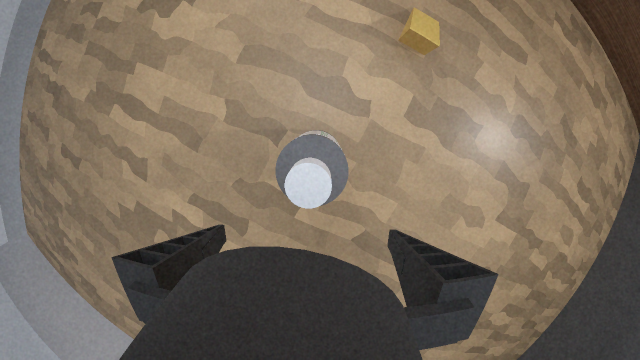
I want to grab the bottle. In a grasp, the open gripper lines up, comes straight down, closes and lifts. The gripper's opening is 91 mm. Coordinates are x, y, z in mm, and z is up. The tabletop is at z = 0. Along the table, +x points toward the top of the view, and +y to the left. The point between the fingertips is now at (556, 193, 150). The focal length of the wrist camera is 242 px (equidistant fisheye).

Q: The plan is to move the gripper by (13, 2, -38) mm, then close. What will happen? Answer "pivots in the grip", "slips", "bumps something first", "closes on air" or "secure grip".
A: secure grip

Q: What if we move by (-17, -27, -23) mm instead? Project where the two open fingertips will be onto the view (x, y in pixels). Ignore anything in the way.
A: (280, 242) and (415, 242)

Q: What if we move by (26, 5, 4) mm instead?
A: (207, 191) and (385, 195)

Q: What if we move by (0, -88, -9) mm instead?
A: (380, 228) and (501, 222)

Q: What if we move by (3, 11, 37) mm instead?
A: (175, 259) and (384, 273)
